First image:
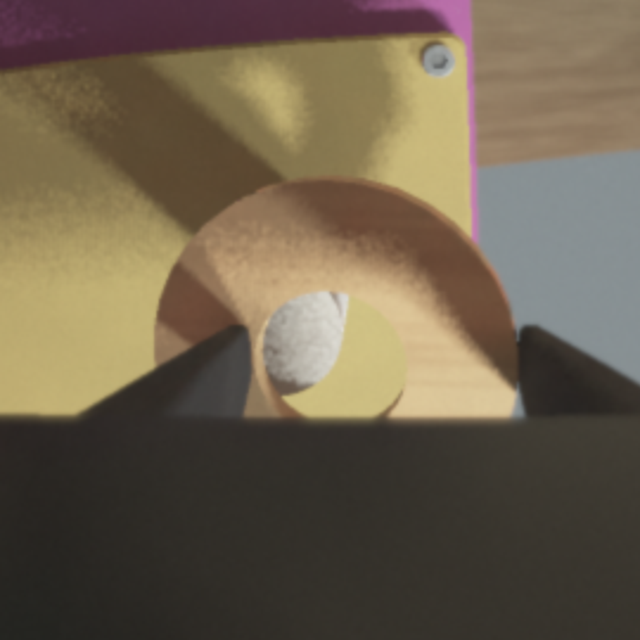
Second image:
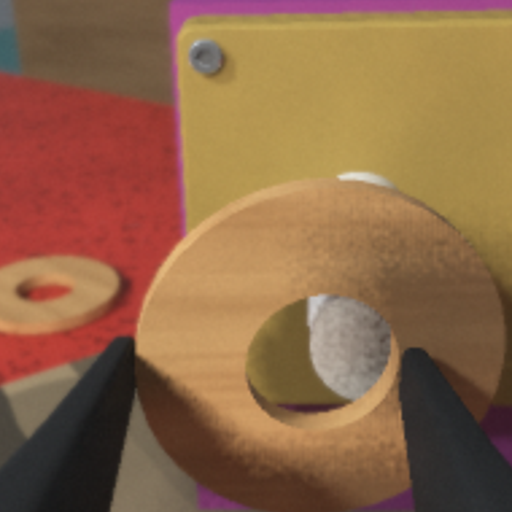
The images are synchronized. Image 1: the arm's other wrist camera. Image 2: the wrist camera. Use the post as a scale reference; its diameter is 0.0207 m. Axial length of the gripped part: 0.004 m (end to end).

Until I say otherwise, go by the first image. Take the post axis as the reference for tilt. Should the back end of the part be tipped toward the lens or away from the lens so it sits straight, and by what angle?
Toward the lens, 4°
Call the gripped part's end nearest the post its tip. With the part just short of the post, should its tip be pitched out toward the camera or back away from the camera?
Back away from the camera
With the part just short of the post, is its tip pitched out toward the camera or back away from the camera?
Out toward the camera
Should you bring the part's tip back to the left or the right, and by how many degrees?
The left, 6°
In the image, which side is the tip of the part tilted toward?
Right
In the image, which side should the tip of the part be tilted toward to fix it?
Left
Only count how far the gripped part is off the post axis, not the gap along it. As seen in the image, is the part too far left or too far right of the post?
Too far right
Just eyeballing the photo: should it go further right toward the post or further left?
It should go further left.
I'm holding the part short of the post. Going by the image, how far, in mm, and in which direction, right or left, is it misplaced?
9.7 mm, right
